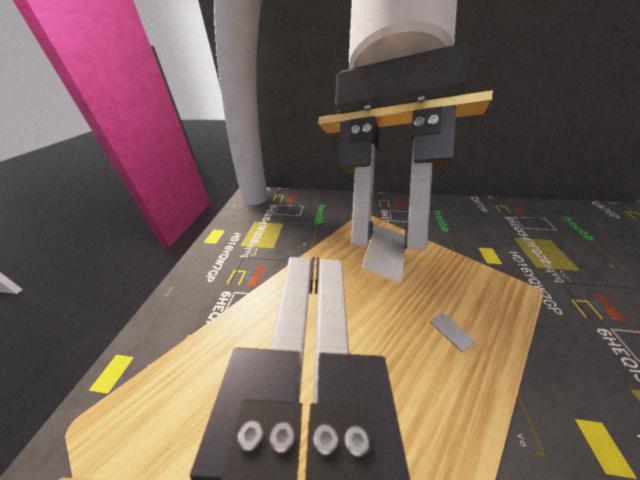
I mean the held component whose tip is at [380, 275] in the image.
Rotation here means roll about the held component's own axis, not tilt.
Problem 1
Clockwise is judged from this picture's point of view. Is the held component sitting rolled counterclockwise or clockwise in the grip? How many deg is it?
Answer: Clockwise, 23°

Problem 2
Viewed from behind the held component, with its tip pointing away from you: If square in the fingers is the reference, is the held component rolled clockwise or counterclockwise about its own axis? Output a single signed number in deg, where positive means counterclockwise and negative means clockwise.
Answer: 23

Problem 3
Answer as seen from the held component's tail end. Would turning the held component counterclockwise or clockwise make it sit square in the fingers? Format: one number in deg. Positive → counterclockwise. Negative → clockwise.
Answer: -23
